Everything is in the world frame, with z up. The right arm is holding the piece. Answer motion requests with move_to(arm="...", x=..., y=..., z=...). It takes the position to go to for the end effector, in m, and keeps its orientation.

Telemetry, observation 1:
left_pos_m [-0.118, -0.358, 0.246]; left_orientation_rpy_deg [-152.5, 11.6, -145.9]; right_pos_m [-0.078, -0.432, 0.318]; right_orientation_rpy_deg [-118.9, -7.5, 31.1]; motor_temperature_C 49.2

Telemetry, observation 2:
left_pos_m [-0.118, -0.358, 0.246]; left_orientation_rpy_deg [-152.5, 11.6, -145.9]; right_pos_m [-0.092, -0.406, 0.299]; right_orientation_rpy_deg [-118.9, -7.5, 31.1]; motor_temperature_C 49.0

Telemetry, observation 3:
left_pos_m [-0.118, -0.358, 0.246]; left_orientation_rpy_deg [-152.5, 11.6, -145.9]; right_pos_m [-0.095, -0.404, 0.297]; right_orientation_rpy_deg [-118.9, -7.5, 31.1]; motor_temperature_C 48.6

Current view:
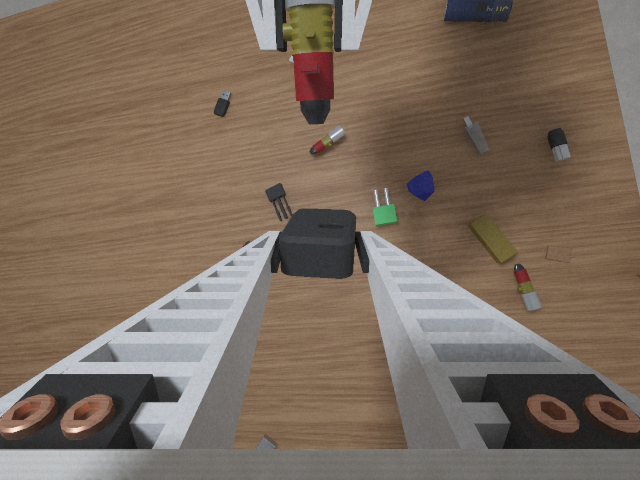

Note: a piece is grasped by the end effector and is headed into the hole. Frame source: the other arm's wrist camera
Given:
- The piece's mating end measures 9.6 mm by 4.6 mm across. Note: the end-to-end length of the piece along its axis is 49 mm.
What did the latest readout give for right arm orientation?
[-118.9, -7.5, 31.1]
